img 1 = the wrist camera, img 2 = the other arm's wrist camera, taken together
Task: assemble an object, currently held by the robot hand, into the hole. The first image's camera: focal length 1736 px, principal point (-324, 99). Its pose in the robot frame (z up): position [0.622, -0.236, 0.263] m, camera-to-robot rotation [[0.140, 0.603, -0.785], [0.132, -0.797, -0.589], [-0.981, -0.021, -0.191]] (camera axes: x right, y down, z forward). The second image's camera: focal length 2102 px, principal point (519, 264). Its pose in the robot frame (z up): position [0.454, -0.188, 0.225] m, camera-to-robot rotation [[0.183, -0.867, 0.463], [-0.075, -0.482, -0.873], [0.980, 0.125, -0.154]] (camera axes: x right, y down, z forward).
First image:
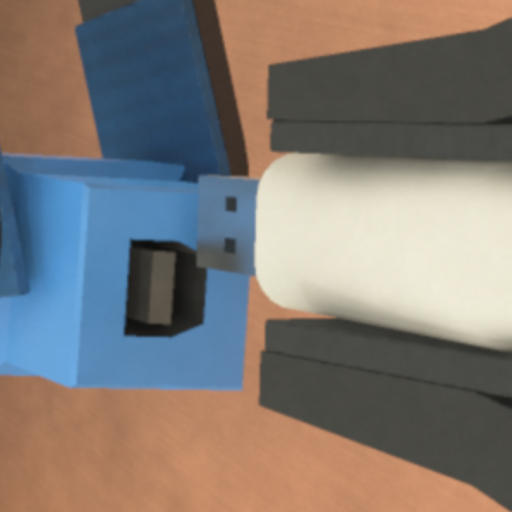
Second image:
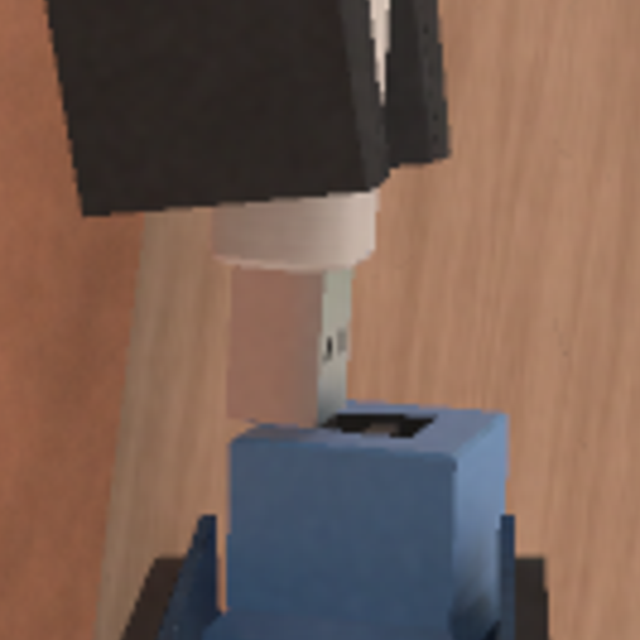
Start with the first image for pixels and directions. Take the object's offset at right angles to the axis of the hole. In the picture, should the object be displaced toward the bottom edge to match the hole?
Yes
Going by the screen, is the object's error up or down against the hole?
The error is up on the screen.
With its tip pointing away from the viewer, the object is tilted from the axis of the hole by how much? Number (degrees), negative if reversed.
2
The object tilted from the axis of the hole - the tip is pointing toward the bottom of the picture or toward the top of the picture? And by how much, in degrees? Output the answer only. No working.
Down, 1°
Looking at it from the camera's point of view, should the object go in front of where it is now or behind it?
front
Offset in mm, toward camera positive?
-4.4 mm
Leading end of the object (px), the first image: (233, 221)
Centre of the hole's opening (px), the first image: (166, 289)
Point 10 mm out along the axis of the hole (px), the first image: (230, 305)
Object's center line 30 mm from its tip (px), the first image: (455, 247)
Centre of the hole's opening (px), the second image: (375, 423)
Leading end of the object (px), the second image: (283, 415)
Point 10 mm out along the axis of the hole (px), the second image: (379, 295)
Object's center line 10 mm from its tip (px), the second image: (290, 283)
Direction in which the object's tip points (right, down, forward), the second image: [-0.07, 0.98, 0.16]
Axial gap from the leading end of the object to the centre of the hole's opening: 1.4 mm
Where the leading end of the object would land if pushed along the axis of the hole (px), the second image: (283, 433)
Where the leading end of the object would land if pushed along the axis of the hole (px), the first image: (224, 219)
